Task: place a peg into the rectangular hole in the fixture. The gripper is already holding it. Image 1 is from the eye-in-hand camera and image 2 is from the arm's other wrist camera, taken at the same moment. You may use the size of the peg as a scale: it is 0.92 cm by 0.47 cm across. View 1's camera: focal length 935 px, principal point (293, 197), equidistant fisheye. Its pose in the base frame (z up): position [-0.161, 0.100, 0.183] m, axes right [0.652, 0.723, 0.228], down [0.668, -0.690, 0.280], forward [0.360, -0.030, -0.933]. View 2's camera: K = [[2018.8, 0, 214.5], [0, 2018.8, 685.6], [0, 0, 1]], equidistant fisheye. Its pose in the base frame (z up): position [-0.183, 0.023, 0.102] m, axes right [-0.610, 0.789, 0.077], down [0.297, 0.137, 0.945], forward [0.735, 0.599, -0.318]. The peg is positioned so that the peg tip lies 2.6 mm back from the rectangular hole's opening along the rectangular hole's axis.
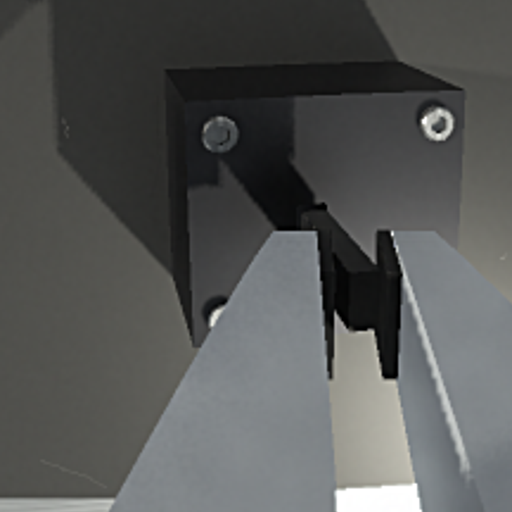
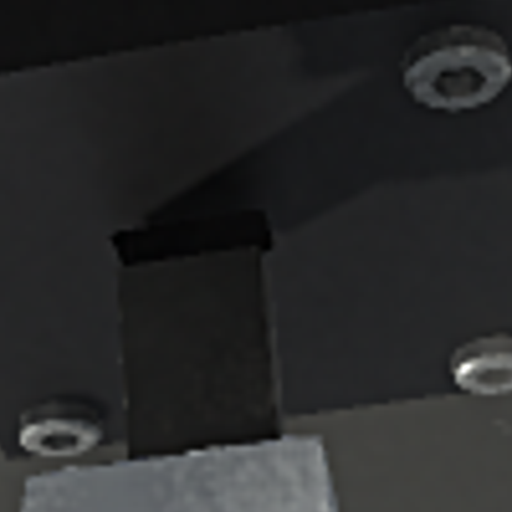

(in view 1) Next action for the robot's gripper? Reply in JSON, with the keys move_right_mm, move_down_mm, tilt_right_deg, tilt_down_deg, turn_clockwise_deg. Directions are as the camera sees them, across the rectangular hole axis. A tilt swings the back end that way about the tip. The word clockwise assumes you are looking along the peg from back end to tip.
{"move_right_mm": 0.2, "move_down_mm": -0.1, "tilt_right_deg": 0, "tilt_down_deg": 0, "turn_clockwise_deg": 0}
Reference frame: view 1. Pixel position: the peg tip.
(314, 236)
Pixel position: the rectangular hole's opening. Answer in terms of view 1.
(311, 231)
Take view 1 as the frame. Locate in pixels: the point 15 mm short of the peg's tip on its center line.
(338, 268)
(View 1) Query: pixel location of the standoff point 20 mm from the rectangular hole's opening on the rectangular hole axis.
(343, 272)
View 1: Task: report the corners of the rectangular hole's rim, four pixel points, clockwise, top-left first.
(296, 204), (327, 202), (326, 257), (296, 259)
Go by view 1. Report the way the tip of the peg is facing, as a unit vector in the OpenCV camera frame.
[-0.24, -0.29, 0.93]
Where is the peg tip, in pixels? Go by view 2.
(193, 274)
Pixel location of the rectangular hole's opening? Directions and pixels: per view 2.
(193, 241)
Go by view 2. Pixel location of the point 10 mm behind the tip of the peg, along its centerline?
(204, 415)
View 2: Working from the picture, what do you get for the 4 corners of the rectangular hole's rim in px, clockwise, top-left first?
(108, 233), (263, 207), (276, 250), (126, 274)
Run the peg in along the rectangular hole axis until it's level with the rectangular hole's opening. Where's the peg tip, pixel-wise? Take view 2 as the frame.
(191, 240)
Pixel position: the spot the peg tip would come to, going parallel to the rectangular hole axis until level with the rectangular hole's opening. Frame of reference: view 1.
(310, 232)
